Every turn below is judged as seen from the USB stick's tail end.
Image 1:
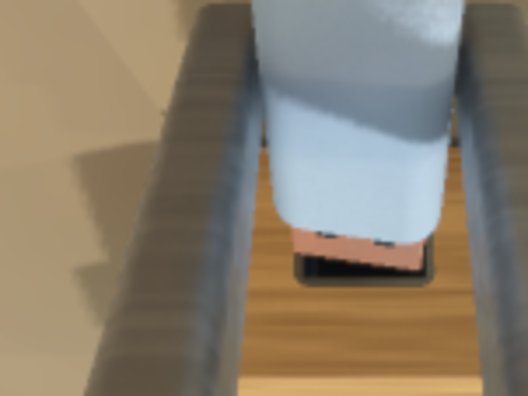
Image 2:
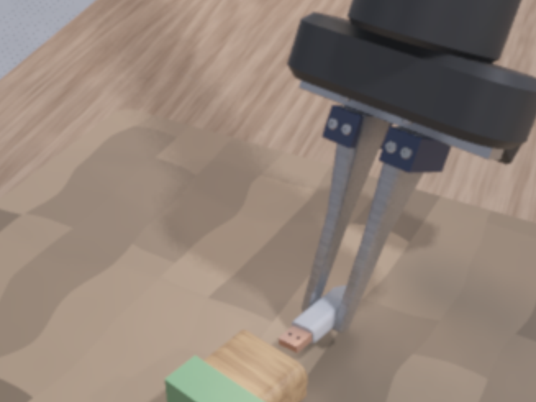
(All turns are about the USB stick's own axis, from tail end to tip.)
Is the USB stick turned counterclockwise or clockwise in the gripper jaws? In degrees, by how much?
clockwise, 9°
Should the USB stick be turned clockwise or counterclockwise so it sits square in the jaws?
counterclockwise
